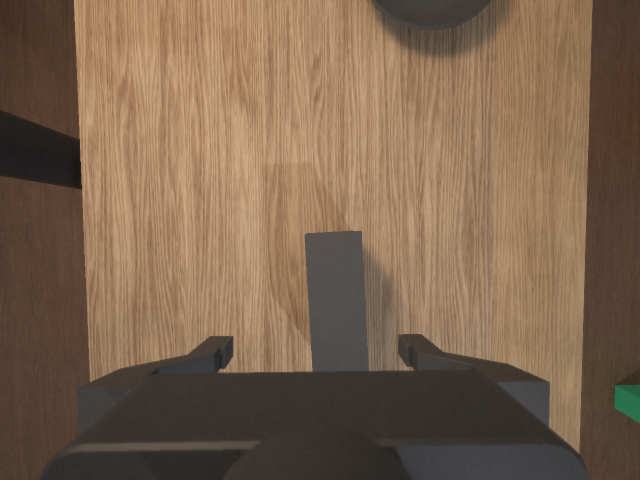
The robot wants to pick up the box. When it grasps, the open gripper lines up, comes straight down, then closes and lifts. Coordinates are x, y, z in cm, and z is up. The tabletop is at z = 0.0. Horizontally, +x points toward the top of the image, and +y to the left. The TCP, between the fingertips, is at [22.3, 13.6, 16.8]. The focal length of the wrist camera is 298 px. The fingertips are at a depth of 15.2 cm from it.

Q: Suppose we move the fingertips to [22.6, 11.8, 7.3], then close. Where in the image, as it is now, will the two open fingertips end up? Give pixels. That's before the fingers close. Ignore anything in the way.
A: [286, 297] and [388, 296]

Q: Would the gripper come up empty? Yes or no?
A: Yes

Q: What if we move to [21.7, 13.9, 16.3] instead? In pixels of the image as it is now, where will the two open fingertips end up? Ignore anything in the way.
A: [231, 352] and [391, 350]

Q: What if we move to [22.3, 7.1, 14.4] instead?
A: [356, 329] and [496, 328]

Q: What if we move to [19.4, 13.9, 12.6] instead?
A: [247, 365] and [375, 363]

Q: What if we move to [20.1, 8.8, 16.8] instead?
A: [328, 387] and [490, 385]
